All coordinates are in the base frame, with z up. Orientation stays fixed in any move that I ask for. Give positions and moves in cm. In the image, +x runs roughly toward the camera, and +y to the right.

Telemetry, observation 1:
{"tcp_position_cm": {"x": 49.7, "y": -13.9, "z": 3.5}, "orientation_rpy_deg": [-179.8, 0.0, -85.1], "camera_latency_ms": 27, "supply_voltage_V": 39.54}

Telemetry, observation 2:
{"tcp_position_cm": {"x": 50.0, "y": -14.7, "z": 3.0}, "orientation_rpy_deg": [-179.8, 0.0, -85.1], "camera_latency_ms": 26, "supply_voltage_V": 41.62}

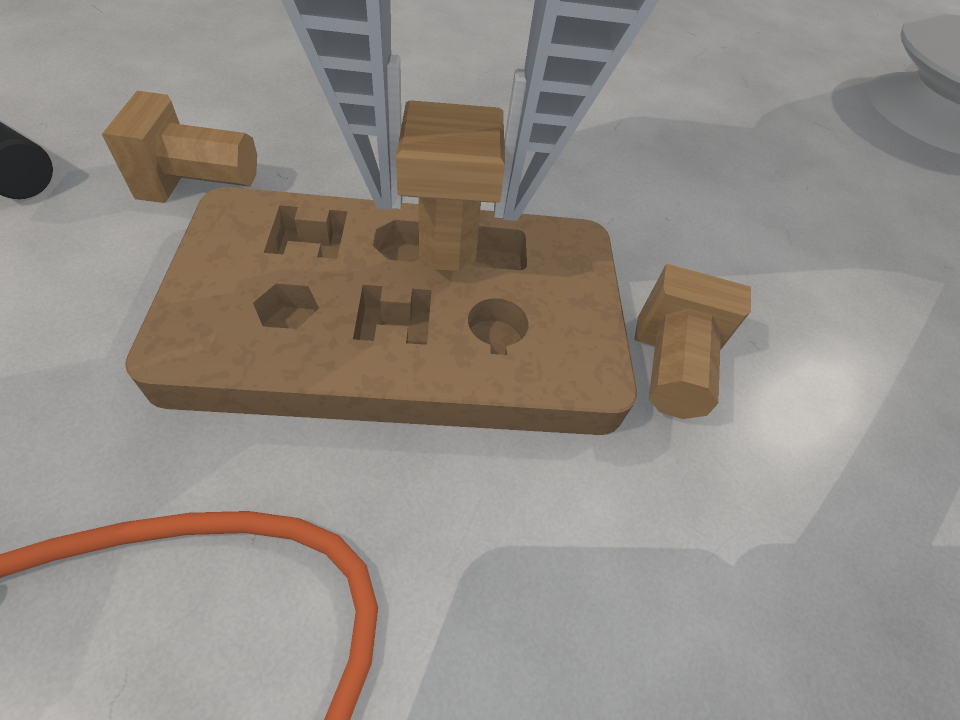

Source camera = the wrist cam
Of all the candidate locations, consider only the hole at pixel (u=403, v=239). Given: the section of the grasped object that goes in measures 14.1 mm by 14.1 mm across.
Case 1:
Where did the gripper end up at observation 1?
{"x": 49.7, "y": -13.9, "z": 3.5}
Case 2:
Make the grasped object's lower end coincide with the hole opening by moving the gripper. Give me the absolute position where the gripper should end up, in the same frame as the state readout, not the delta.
{"x": 49.2, "y": -16.0, "z": 2.4}
